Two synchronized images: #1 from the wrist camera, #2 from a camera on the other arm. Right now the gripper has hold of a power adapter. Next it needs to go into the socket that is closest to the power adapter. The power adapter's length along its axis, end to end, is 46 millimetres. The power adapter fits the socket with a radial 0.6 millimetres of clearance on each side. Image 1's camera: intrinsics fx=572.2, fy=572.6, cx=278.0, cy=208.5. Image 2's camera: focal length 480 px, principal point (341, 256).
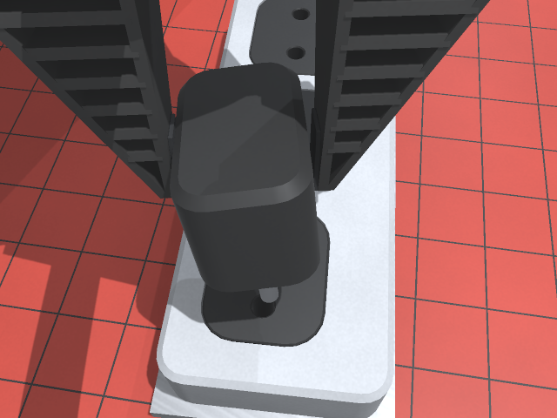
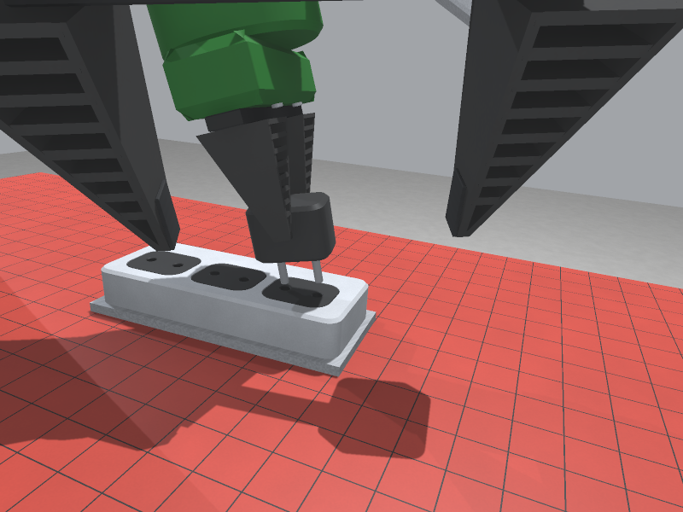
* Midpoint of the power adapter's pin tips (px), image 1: (267, 263)
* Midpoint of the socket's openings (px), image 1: (267, 271)
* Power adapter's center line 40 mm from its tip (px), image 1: (243, 145)
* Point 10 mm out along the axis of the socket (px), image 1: (266, 253)
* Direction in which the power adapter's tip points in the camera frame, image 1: [0.11, 0.65, 0.75]
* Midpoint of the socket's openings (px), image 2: (301, 291)
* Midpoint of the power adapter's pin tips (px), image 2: (302, 282)
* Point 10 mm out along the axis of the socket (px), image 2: (301, 274)
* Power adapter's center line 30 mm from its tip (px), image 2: (292, 230)
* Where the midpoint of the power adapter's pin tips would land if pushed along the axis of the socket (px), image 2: (301, 291)
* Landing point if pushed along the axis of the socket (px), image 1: (268, 272)
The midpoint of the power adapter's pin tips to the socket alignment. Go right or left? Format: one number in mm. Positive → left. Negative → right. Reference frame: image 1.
0
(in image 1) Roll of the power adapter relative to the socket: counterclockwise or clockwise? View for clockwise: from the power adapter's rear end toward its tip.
Counterclockwise
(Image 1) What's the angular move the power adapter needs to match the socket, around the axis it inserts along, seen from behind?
10 degrees clockwise
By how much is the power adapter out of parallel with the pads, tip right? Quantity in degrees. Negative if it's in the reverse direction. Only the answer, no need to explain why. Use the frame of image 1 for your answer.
+7
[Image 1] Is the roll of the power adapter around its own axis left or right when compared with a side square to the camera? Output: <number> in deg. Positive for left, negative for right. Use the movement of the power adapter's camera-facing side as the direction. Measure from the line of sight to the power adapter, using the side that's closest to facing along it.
+7
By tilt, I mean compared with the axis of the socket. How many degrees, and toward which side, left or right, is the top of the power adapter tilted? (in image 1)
5 degrees, left
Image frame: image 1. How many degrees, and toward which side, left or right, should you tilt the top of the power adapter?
5 degrees, right
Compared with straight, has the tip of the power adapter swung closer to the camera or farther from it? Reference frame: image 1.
closer
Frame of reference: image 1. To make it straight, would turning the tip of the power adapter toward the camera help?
No
